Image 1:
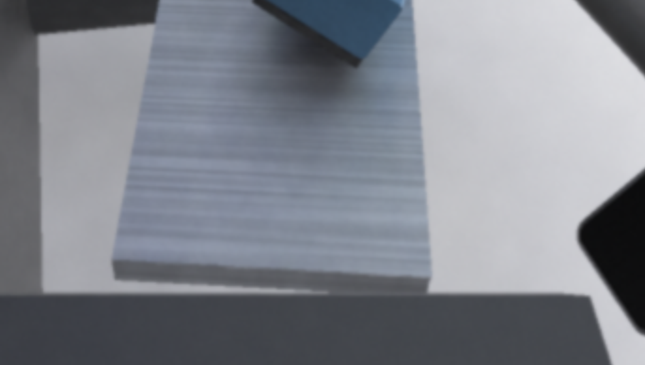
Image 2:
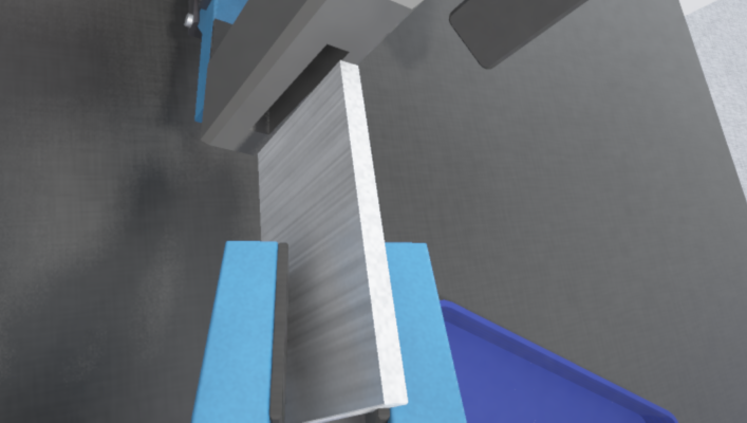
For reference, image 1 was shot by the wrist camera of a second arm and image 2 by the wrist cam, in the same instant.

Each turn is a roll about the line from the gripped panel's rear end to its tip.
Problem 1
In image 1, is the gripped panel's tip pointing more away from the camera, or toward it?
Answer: Toward
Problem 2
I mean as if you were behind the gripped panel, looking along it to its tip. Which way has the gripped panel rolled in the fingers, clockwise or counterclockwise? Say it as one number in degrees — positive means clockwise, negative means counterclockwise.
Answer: +28
